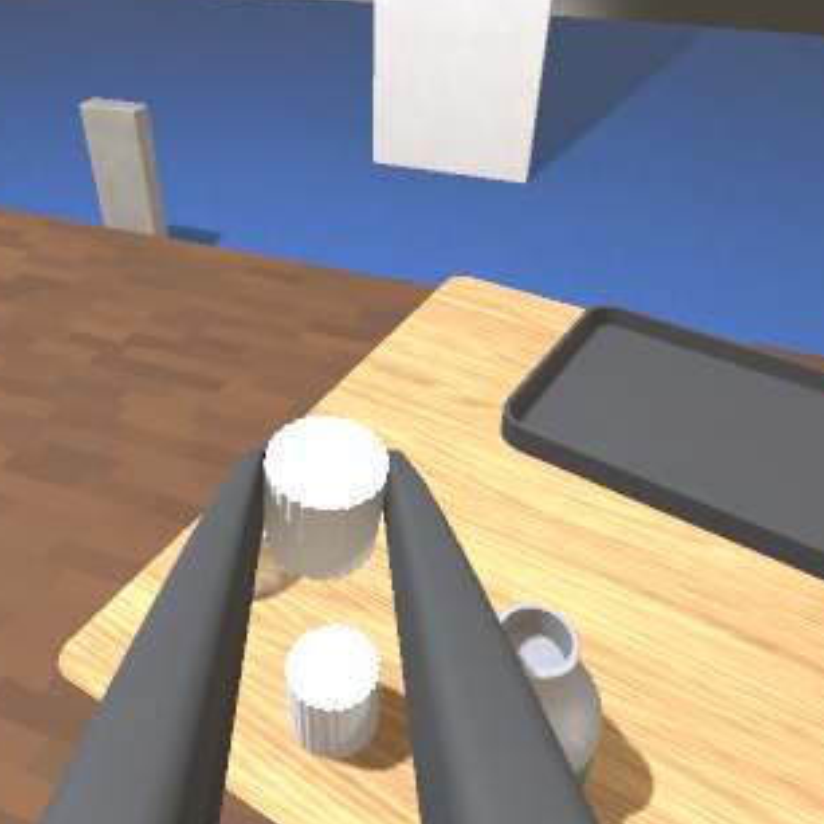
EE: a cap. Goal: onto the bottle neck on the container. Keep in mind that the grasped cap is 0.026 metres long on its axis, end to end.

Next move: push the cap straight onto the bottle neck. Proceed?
No. Swing the cap's top 6 degrees to the left and 5 degrees further from the camera, pivoting on its lower end. Move the cap 56.3 mm to the right. Then slide it straight on.
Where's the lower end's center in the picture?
x=320, y=532
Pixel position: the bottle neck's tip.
x=536, y=637
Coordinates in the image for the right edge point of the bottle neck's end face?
x=579, y=643
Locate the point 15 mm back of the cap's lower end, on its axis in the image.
x=324, y=492
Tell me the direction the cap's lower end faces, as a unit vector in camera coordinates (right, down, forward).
[-0.09, 0.74, 0.66]
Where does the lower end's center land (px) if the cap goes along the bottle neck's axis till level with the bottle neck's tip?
x=323, y=610
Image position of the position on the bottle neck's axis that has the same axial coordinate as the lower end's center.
x=554, y=559
